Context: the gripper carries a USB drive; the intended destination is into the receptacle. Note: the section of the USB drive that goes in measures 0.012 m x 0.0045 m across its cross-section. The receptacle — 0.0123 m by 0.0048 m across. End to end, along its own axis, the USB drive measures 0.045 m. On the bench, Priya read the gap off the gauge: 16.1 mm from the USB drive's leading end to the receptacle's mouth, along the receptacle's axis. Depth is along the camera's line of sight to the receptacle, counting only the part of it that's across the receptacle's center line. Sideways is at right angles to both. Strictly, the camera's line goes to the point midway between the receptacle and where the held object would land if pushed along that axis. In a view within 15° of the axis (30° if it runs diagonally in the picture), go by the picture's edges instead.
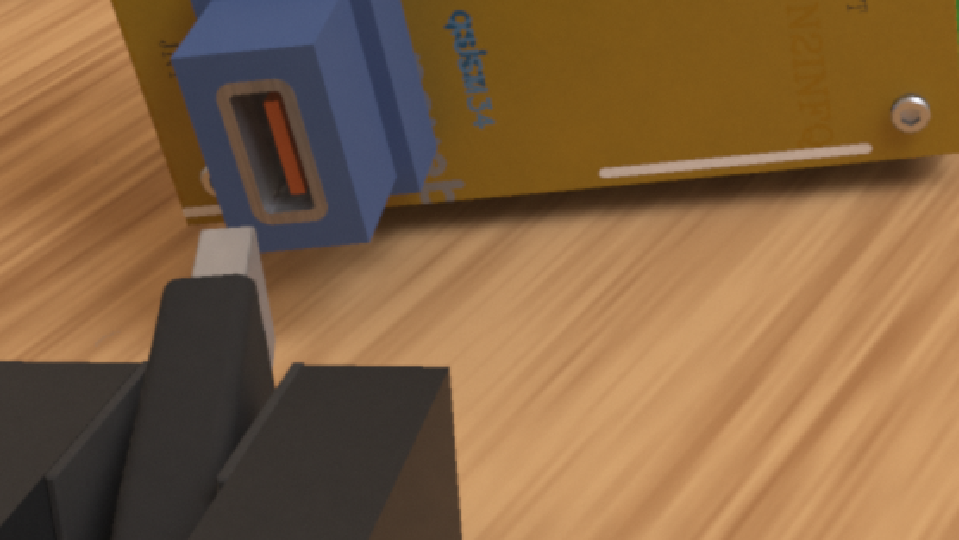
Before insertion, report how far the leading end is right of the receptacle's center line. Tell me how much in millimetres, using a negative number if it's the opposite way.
+2.7
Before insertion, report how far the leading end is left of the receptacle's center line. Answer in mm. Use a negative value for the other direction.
-2.7
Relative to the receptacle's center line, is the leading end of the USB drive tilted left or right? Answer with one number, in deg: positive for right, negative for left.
-9
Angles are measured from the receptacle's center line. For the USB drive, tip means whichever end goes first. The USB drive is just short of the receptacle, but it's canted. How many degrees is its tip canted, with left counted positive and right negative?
+9°
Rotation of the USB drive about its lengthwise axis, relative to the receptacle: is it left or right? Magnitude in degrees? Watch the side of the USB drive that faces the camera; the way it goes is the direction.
right, 7 deg
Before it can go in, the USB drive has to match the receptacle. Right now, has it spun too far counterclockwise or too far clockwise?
clockwise
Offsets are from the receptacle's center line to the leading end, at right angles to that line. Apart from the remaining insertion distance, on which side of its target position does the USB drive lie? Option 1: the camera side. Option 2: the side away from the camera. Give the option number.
2
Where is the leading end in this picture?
x=238, y=287
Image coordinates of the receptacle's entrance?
x=273, y=153
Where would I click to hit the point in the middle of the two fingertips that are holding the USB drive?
x=236, y=462
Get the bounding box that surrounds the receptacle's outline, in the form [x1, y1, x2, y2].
[228, 90, 316, 213]
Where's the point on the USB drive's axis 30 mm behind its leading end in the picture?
x=205, y=505
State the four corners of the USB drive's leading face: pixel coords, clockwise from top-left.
x=199, y=229, x=254, y=224, x=276, y=342, x=223, y=347
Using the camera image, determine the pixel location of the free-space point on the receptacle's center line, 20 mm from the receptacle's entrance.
x=211, y=266
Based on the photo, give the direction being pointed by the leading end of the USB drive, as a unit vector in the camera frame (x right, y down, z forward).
[-0.17, -0.55, 0.82]
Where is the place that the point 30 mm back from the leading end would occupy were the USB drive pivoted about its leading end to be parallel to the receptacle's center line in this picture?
x=127, y=506
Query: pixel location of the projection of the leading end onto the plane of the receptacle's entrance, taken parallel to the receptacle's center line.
x=285, y=195
